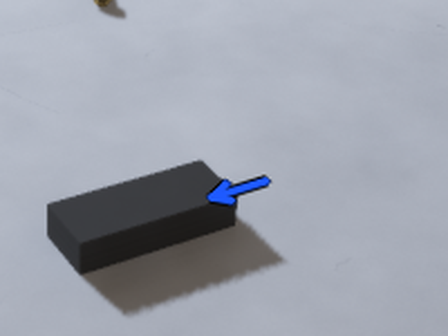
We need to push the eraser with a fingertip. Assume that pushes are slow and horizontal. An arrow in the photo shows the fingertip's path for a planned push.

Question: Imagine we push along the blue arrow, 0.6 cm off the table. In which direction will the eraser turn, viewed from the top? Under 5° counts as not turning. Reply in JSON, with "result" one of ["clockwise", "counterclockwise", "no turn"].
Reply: {"result": "no turn"}
